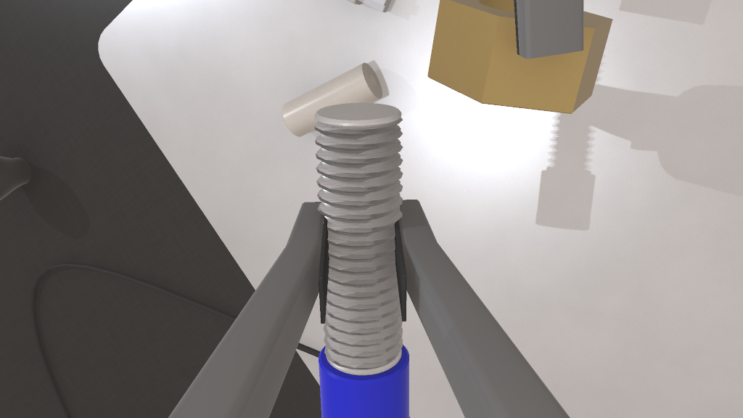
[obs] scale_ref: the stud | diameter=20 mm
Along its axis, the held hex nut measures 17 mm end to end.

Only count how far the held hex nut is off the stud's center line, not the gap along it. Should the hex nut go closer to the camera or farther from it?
Closer
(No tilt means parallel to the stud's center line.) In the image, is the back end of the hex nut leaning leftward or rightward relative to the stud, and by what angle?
Rightward, 8°
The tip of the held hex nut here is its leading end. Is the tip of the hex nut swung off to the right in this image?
No.
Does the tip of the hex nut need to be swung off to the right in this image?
Yes.
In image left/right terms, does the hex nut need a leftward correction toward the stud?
Yes
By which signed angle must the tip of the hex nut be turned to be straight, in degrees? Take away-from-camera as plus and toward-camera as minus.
-5°
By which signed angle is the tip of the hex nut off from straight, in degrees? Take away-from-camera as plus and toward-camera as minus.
+5°
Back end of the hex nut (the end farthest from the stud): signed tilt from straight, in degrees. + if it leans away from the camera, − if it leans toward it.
-5°
